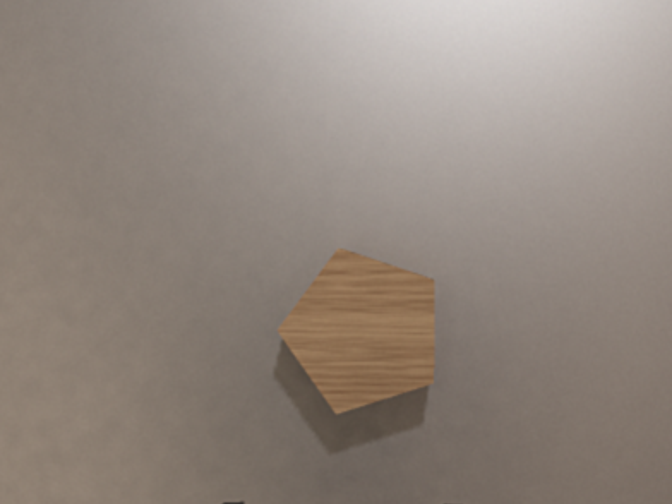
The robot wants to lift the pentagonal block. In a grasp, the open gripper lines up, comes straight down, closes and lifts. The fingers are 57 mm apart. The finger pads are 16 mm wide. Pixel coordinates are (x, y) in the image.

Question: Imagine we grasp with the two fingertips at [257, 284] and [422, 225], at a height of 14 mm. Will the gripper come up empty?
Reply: Yes
